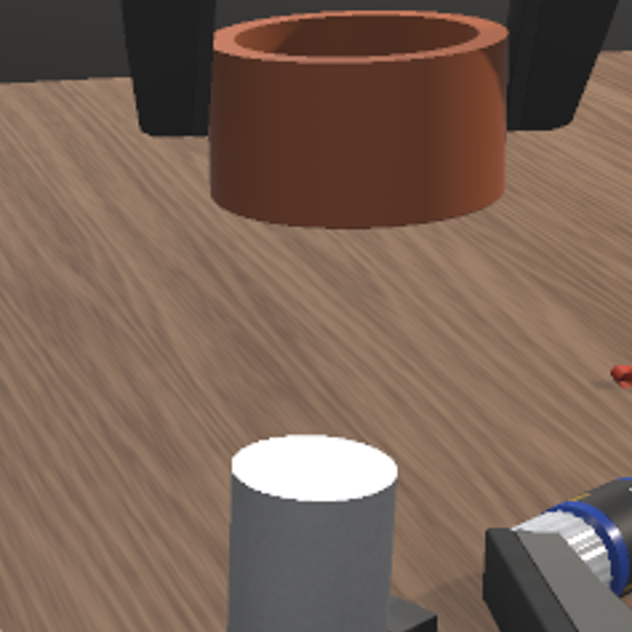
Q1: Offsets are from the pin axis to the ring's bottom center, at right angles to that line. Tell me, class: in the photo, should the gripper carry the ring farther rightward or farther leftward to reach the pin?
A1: It should carry it farther leftward.

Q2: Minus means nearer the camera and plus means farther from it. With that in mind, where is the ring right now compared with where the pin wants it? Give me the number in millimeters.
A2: -13.2 mm

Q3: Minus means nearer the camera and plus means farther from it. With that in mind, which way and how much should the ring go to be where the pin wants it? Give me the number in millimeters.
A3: +13.2 mm

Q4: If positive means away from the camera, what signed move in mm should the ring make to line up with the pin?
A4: +13.2 mm

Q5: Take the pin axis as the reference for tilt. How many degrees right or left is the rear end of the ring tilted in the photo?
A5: 3° left.
